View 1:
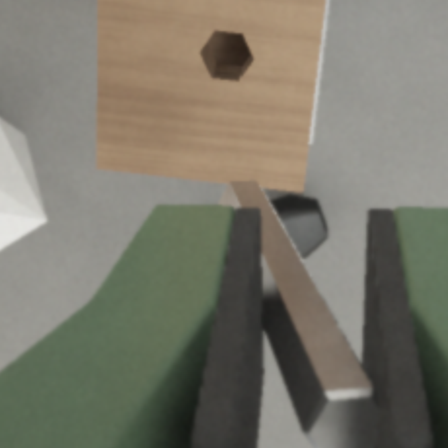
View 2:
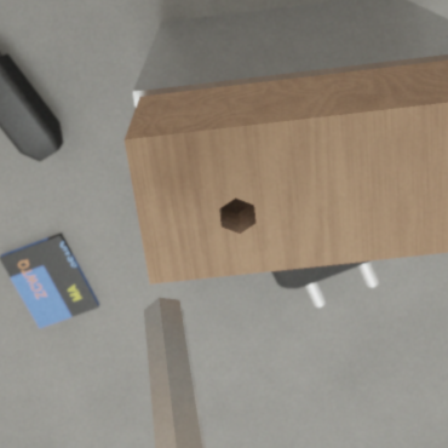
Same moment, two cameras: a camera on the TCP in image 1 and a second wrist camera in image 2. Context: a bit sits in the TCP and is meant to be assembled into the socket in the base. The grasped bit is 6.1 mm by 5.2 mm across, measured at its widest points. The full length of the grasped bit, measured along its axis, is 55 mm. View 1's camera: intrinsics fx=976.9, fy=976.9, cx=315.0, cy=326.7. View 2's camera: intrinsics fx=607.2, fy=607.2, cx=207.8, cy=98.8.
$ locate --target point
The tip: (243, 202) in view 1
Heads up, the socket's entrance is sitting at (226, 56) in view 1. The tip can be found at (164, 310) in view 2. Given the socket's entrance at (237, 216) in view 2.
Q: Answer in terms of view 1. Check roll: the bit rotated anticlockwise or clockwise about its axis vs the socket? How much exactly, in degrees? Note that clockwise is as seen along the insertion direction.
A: 6° anticlockwise
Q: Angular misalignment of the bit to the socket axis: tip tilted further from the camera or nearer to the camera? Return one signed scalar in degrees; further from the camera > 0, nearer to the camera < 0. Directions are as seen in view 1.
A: 9
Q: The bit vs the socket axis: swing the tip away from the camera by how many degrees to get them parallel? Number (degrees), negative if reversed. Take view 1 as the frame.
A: -9
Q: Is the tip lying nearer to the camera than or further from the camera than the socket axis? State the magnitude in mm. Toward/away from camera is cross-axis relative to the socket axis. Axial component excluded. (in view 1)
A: 11.1 mm further
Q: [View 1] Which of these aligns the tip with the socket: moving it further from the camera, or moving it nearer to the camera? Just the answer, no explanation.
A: nearer
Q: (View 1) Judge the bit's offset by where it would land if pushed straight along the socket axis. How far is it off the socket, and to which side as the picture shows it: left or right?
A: 5.9 mm to the right
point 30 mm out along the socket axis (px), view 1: (201, 133)
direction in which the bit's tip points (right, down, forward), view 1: [-0.19, -0.38, 0.91]
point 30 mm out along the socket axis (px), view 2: (249, 337)
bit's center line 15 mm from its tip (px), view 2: (175, 403)
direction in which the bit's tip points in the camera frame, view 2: [-0.16, -0.45, 0.88]
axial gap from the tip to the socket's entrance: 17.4 mm
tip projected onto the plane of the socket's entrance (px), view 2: (171, 245)
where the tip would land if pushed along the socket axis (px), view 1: (252, 151)
